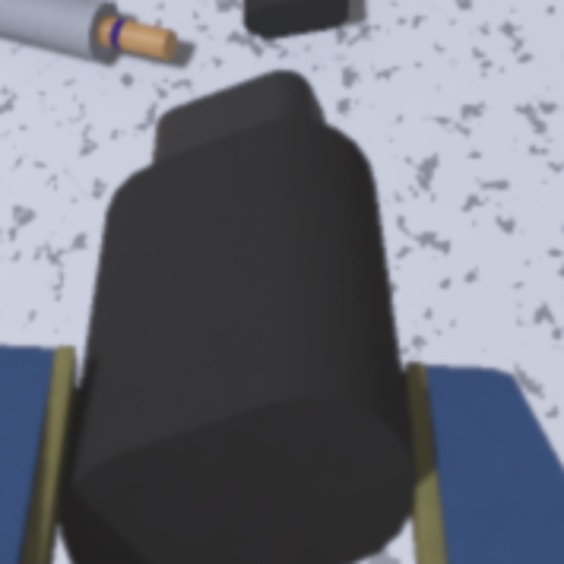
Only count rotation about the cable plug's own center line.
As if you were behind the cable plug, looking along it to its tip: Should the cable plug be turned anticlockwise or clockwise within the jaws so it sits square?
clockwise
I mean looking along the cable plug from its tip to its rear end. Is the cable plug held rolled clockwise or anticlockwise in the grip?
clockwise
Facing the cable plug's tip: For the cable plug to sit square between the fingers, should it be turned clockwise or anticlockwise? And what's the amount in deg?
anticlockwise, 25°
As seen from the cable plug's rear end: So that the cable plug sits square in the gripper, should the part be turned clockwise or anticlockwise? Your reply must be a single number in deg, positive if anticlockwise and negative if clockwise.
-25
